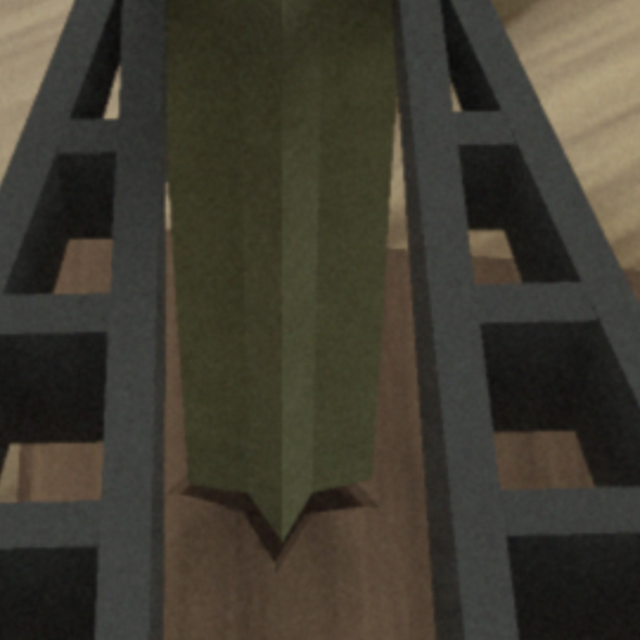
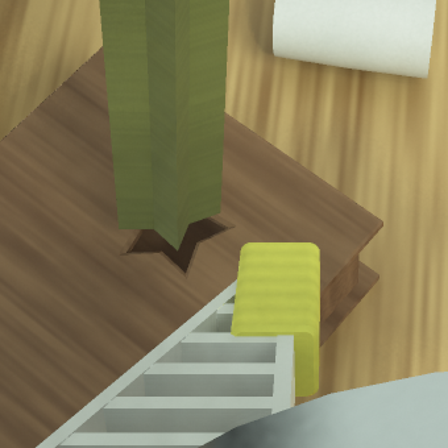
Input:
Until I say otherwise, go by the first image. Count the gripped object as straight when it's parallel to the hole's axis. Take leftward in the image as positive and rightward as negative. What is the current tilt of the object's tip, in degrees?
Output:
-10°

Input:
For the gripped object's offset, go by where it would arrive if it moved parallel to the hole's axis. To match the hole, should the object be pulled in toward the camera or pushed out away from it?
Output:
Pushed out

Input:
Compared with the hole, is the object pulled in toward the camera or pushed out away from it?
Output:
Pulled in

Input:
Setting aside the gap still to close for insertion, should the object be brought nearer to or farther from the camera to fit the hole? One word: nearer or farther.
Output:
farther

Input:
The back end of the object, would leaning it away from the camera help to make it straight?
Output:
Yes

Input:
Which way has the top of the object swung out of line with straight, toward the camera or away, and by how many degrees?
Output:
Toward the camera, 3°

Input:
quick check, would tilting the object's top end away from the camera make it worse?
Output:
no
